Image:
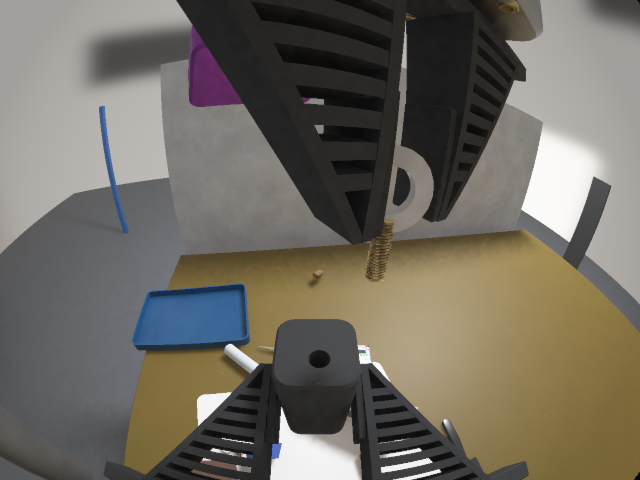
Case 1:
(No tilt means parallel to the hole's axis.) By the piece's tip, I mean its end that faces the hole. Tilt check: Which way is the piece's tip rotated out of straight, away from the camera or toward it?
The tip is rotated 4° toward the camera.
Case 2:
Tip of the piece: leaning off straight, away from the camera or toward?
Toward
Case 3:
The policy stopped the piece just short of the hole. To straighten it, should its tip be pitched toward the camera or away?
Its tip should be pitched away from the camera.
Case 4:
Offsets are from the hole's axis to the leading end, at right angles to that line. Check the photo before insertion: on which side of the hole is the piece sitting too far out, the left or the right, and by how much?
The right, 11.0 mm
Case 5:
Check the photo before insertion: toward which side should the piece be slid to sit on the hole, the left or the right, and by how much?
The left, 11.0 mm
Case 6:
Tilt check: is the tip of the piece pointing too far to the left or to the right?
left
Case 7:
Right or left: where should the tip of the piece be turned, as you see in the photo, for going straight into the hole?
right
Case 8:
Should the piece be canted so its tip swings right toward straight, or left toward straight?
Right
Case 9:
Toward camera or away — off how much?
12.4 mm away from the camera.
